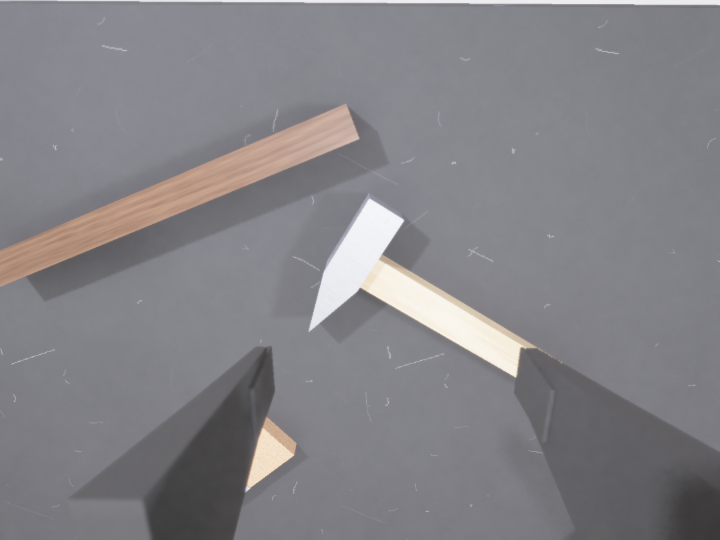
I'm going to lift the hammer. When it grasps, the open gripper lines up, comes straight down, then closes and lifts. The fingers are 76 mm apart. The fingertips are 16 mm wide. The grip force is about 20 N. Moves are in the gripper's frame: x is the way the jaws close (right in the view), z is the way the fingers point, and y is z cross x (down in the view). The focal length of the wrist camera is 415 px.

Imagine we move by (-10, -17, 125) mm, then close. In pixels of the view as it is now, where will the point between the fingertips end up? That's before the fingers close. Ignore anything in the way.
(363, 228)

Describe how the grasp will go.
It's held firmly, and lifts cleanly.

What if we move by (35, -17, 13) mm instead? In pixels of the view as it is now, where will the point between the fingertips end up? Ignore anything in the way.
(501, 303)

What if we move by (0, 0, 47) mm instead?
(386, 308)

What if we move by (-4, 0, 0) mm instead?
(380, 369)

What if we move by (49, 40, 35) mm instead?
(502, 407)

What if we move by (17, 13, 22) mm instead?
(435, 367)

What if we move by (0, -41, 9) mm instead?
(396, 235)

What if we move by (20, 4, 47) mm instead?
(434, 317)
